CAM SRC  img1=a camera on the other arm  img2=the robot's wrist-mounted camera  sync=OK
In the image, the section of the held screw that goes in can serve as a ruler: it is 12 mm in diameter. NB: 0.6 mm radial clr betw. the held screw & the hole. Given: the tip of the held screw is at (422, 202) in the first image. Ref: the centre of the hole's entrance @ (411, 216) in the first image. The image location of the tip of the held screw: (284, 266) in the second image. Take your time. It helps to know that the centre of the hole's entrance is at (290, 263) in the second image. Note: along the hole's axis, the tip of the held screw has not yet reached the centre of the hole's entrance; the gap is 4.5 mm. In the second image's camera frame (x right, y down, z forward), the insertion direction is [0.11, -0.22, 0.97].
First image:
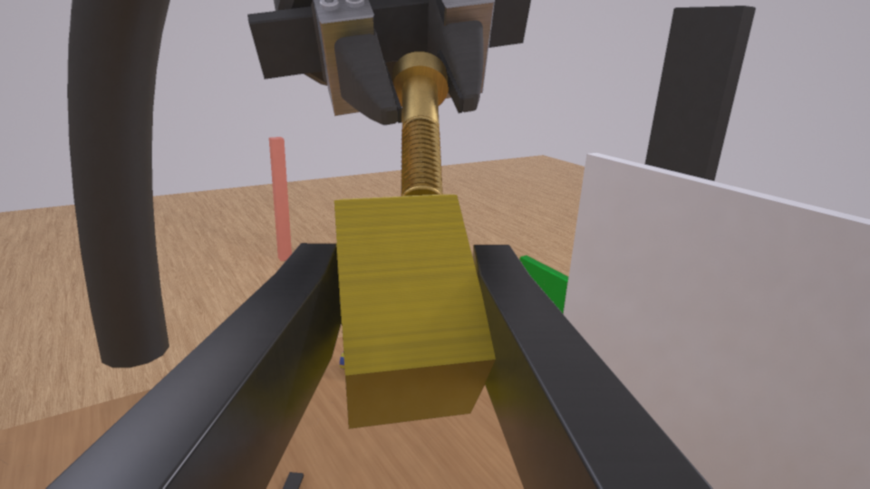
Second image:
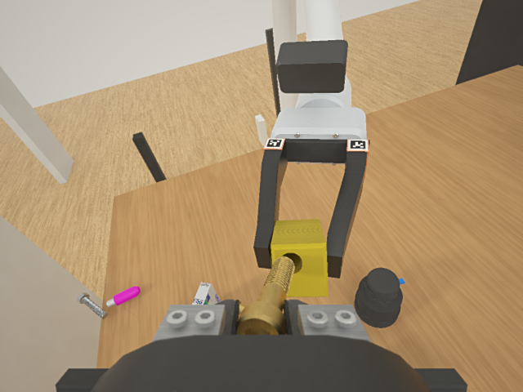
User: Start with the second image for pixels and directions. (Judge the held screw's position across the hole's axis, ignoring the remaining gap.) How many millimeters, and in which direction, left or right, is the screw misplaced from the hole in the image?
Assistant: 4 mm, left
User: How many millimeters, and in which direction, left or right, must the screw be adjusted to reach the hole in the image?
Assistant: 4 mm, right
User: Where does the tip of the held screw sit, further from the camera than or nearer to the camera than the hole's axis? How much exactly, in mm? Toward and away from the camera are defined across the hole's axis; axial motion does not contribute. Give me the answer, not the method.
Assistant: 0 mm
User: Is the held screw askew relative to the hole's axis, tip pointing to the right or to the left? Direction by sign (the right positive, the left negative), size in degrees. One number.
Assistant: +7
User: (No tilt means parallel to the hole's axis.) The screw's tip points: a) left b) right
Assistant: b
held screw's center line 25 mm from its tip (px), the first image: (420, 139)
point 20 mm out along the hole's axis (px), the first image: (402, 163)
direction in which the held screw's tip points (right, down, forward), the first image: [0.03, 0.81, -0.59]
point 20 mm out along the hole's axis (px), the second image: (290, 281)
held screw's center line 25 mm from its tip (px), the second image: (275, 290)
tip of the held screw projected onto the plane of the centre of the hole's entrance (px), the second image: (284, 262)
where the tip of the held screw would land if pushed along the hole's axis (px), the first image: (424, 214)
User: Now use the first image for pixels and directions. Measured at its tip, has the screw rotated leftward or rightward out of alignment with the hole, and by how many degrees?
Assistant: Leftward, 7°
